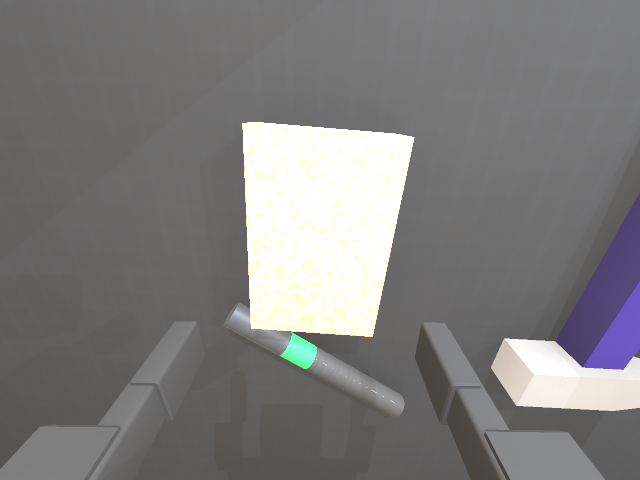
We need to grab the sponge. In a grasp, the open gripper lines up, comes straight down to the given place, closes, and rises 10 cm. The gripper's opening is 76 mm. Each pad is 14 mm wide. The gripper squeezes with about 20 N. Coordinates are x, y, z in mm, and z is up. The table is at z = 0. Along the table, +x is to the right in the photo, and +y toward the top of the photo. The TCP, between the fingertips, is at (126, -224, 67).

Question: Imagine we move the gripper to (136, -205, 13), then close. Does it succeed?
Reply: No

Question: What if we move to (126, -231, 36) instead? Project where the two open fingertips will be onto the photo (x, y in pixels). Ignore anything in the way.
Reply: (232, 300) and (393, 301)
